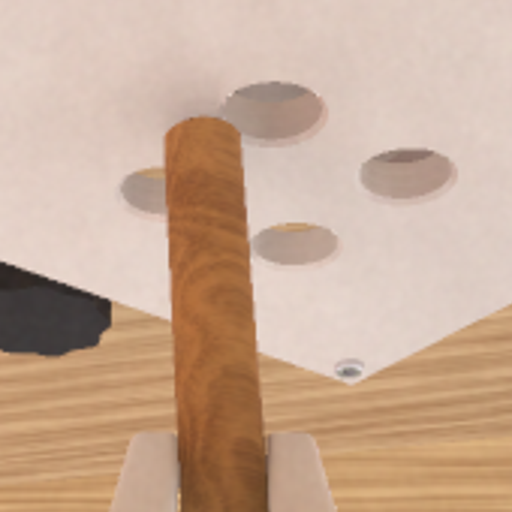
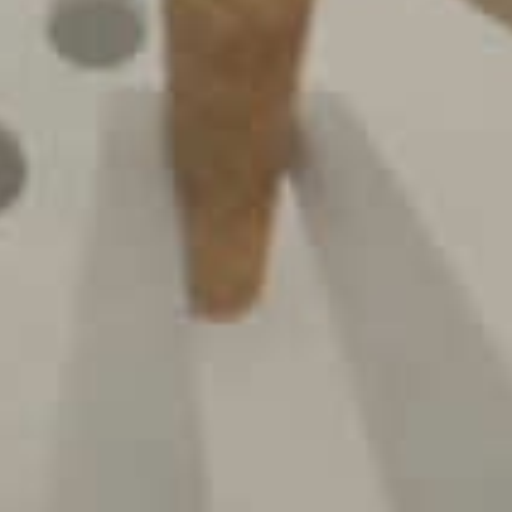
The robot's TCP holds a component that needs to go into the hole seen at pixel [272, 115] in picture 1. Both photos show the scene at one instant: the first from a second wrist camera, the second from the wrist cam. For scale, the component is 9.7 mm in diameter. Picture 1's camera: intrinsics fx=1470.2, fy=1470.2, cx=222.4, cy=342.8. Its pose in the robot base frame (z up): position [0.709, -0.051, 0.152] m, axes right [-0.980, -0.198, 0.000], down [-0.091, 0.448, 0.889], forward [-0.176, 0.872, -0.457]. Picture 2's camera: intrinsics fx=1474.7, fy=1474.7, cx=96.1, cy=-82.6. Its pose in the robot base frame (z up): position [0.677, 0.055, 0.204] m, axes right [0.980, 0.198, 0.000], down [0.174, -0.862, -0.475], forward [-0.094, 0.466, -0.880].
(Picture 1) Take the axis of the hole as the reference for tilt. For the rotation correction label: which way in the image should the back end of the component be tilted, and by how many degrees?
Left, 3.3°
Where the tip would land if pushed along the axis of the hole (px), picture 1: (202, 116)

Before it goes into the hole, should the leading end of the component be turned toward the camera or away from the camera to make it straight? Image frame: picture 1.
toward

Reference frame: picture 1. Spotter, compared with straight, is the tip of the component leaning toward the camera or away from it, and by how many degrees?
Away from the camera, 1.5°
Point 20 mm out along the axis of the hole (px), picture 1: (275, 253)
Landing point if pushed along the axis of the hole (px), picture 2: (215, 285)
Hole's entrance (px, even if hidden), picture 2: (135, 288)
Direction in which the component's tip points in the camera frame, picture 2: [0.06, 0.45, 0.89]
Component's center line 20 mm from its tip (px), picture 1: (210, 274)
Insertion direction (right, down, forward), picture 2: [0.00, 0.48, 0.88]
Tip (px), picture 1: (201, 137)
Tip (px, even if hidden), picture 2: (217, 278)
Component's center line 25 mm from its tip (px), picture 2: (222, 216)
